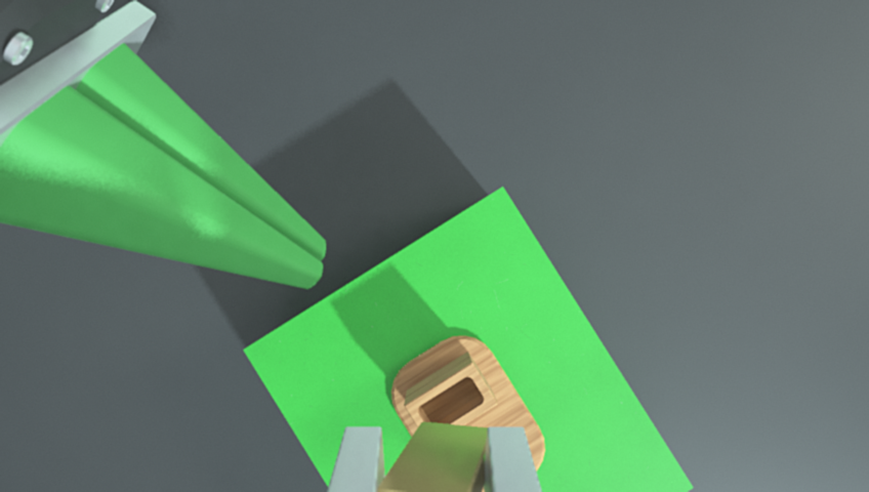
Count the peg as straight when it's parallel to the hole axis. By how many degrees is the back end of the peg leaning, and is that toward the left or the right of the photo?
14°, toward the left.

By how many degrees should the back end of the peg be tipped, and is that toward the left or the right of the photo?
14°, toward the right.

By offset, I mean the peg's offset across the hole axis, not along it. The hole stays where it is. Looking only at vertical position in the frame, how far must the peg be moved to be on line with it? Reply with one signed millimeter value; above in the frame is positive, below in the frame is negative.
-3.1 mm

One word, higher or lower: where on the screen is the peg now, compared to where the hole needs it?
higher

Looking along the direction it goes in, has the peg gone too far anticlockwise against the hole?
No

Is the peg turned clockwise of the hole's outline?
Yes.

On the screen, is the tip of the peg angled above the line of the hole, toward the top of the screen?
Yes

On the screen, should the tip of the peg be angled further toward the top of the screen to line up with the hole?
No

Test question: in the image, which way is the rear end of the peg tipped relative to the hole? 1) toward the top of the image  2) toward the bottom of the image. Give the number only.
2
